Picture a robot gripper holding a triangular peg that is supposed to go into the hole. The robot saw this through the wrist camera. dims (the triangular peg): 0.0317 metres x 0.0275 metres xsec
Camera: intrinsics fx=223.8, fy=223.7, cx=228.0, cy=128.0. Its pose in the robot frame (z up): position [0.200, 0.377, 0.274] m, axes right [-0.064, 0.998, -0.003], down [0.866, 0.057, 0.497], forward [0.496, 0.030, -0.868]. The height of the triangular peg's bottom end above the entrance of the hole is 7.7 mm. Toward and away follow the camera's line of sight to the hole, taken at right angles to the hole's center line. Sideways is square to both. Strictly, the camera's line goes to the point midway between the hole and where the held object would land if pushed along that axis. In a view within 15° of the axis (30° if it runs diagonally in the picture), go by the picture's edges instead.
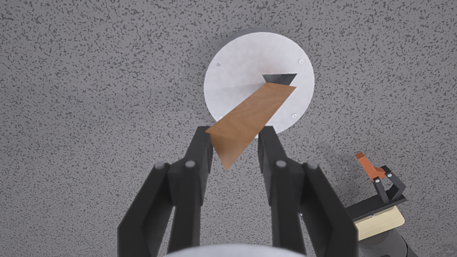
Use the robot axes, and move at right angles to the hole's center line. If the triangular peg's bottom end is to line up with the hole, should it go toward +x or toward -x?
-x
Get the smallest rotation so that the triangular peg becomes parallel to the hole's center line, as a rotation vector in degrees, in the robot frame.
[-28, -1, 0]
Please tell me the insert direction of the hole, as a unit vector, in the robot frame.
[0.00, 0.00, -1.00]
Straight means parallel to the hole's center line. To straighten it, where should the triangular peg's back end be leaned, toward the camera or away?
It should be leaned away from the camera.
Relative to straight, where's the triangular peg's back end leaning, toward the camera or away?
It's leaning toward the camera.
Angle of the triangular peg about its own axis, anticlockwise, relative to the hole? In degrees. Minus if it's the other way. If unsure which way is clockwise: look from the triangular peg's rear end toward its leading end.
-2
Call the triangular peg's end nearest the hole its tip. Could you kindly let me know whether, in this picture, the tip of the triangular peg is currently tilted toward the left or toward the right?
The tip is tilted toward the right.
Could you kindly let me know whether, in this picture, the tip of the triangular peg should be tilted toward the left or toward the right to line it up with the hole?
The tip should be tilted toward the left.
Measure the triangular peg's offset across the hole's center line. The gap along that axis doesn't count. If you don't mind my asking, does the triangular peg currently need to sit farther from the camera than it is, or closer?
closer
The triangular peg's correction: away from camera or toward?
Toward the camera.
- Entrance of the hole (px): (278, 83)
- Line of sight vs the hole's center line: 22 degrees
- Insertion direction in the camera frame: [0.00, -0.50, 0.87]
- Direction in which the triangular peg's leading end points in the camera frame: [0.47, -0.43, 0.77]
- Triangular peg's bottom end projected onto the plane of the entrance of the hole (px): (279, 90)
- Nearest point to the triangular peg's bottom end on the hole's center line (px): (280, 86)
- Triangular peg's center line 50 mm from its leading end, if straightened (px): (292, 113)
